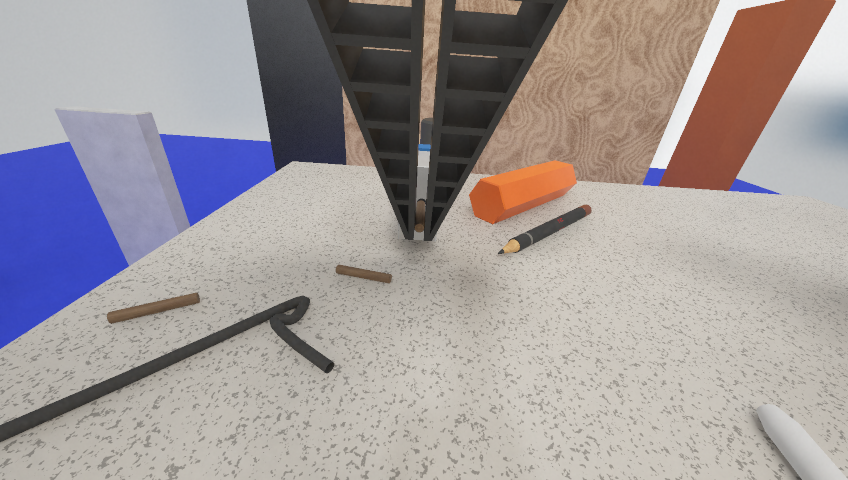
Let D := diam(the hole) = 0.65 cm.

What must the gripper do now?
It's lined up and straight, so push it straight in.
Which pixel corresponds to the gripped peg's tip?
(420, 204)
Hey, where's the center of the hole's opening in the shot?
(421, 203)
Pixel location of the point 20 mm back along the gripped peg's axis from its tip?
(420, 218)
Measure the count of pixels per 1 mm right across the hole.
1.6
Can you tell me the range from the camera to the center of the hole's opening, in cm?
18.9 cm
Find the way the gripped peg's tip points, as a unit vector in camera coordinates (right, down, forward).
[0.01, -0.48, 0.88]
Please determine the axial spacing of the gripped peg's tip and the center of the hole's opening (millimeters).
1.1
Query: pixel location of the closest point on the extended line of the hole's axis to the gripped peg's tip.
(421, 204)
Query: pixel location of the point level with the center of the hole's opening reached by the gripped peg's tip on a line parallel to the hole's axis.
(420, 203)
